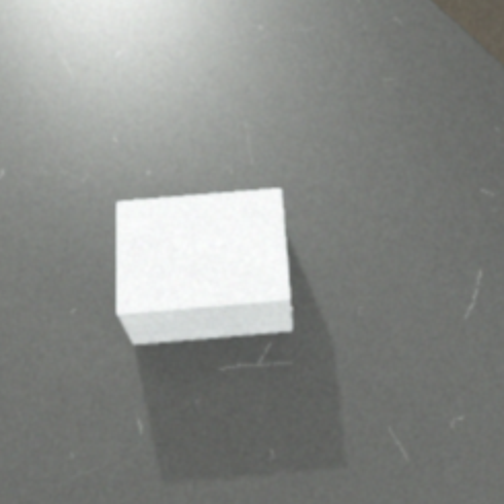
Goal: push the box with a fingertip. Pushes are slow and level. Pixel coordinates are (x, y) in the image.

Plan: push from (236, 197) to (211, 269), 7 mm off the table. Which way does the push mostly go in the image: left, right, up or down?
down

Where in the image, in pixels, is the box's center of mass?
(206, 267)

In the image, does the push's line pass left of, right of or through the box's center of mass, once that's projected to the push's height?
Through it

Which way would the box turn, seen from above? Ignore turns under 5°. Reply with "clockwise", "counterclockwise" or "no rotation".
no rotation
